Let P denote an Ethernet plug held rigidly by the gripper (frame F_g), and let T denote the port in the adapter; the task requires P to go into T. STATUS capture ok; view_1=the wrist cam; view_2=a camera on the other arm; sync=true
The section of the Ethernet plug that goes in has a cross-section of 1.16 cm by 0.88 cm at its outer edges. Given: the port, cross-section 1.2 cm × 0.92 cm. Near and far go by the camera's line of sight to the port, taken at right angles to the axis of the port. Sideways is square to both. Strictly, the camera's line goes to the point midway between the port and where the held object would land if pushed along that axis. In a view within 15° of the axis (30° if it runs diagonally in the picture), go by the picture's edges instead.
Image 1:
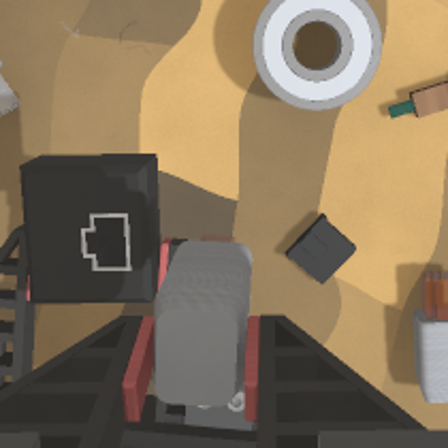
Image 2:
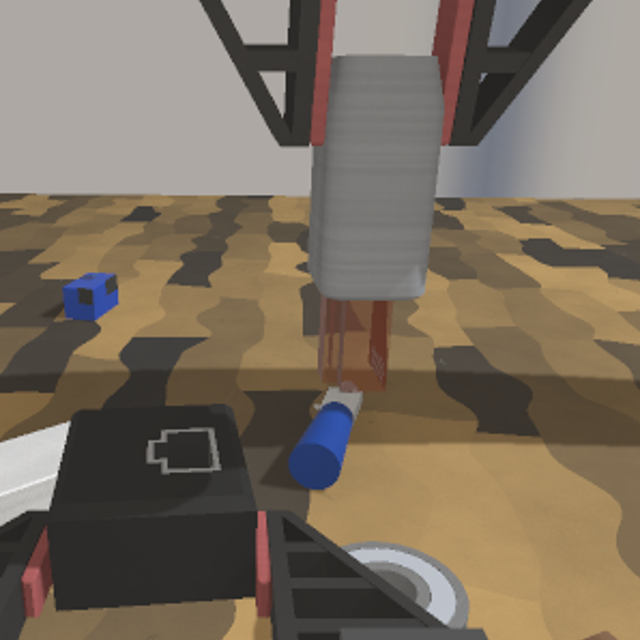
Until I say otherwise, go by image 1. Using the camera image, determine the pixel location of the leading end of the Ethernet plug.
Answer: [218, 261]
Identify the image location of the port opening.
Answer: [110, 242]
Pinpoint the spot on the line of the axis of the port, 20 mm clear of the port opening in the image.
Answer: [87, 271]
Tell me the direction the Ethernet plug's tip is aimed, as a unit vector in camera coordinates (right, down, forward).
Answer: [0.01, -0.19, 0.98]
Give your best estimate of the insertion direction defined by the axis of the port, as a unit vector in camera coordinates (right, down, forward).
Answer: [0.01, -0.19, 0.98]
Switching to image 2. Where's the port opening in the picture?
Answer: [189, 449]
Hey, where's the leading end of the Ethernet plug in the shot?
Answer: [354, 377]
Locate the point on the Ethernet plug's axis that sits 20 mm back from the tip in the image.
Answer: [364, 249]
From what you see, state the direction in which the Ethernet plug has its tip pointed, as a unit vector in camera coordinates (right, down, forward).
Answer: [0.00, 0.93, 0.37]
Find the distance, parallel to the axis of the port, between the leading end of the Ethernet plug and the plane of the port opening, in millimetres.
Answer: 11.7 mm
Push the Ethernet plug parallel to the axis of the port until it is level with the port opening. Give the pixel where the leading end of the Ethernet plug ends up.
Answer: [349, 444]
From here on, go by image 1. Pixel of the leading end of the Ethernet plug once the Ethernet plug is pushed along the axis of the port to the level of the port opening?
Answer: [222, 245]
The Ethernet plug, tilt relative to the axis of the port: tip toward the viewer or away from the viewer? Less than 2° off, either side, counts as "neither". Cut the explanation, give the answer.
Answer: neither
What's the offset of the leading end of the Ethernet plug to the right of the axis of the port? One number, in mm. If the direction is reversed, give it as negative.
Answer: 23.1
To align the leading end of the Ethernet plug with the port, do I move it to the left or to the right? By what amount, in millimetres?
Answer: 23.1 mm left
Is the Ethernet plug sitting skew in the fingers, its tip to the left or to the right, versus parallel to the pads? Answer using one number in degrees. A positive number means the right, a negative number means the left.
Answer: 0
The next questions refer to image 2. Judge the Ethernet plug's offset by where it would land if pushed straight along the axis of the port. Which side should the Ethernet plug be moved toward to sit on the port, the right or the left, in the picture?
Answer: left
